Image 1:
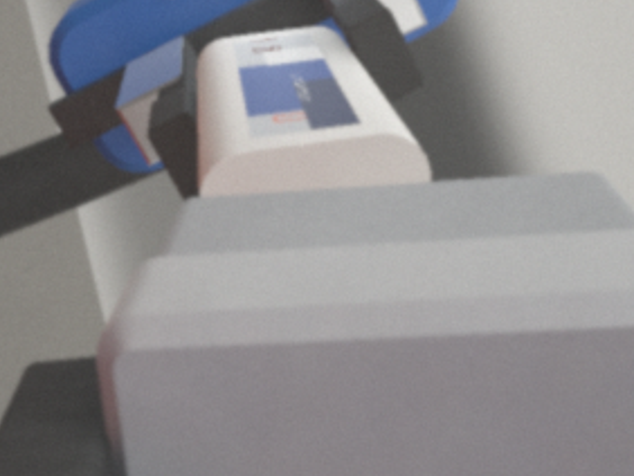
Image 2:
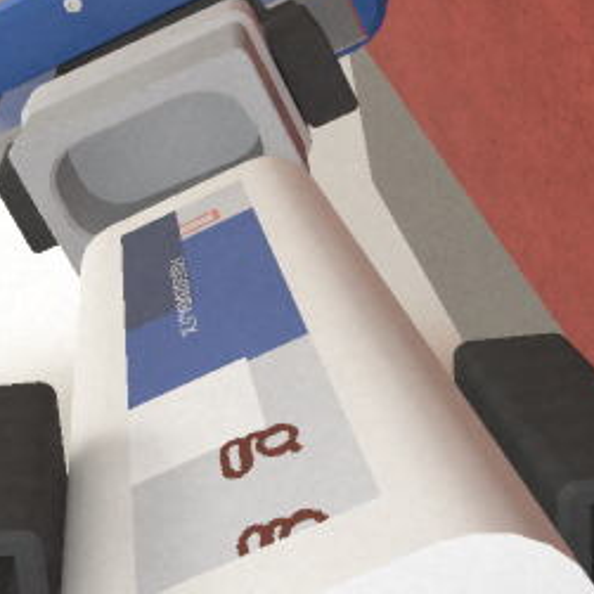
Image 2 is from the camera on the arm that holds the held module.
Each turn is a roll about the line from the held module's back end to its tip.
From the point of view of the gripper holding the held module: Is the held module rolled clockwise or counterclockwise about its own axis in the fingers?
Counterclockwise
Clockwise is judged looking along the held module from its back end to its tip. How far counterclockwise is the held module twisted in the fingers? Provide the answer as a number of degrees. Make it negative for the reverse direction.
+21
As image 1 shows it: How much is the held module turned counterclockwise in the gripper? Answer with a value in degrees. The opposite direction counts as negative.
-21
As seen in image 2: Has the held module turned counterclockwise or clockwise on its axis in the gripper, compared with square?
Counterclockwise
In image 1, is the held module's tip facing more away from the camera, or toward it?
Toward
